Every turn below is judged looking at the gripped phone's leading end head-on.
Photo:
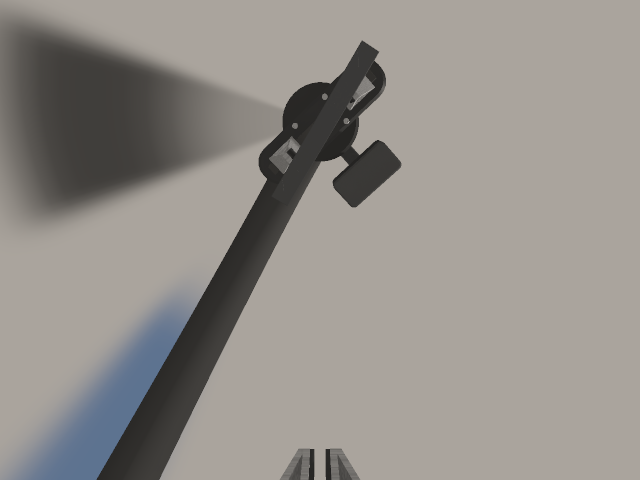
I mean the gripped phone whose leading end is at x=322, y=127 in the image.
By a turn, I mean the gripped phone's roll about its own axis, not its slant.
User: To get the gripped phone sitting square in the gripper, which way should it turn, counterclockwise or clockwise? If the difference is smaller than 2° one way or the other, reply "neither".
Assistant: clockwise

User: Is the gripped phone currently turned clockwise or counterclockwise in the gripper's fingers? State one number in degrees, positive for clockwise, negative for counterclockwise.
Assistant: -16

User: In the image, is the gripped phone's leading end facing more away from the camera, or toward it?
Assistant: toward
